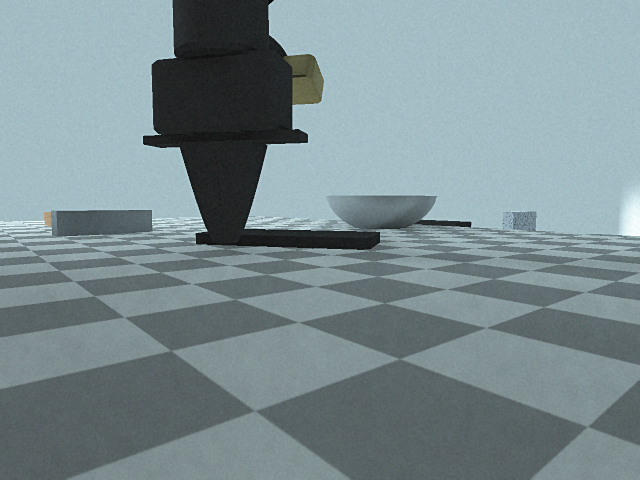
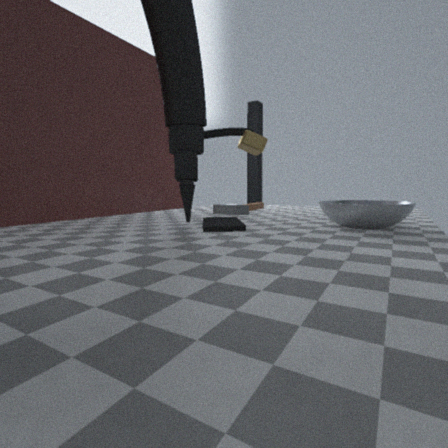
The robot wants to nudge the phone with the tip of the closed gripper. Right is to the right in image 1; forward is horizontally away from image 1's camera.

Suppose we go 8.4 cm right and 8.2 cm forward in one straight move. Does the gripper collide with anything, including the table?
Yes.
